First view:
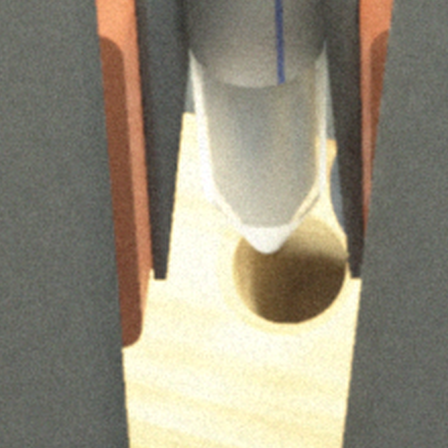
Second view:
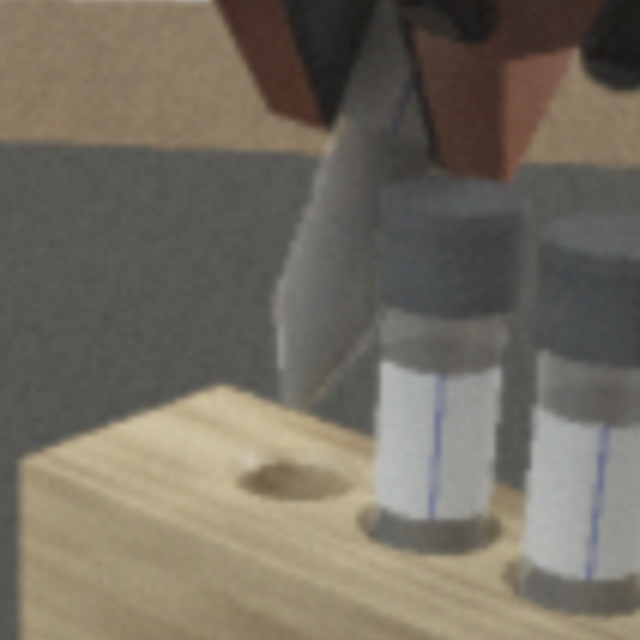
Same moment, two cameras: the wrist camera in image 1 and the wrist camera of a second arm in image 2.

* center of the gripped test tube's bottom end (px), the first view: (267, 240)
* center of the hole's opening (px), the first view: (286, 262)
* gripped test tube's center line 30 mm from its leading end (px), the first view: (256, 27)
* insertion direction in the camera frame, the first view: [0.32, 0.48, 0.82]
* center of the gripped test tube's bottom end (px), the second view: (294, 406)
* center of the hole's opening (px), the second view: (293, 473)
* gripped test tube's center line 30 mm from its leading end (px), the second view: (394, 124)
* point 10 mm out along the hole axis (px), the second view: (297, 383)
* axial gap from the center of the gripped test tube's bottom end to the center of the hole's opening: 7 mm
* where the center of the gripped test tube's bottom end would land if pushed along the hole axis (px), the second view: (291, 472)
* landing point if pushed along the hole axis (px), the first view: (283, 262)
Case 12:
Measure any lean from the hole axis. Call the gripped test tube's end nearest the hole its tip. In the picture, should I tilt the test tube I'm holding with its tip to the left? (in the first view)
No
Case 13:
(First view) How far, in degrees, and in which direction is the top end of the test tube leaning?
11° to the right
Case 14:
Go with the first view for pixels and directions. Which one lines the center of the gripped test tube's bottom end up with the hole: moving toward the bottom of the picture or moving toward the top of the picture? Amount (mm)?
0 mm
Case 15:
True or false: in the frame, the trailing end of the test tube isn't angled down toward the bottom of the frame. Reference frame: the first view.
True
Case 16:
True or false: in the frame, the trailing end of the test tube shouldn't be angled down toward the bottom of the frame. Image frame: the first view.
False
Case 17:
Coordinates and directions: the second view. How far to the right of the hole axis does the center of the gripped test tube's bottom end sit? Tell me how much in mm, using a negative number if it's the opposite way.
0
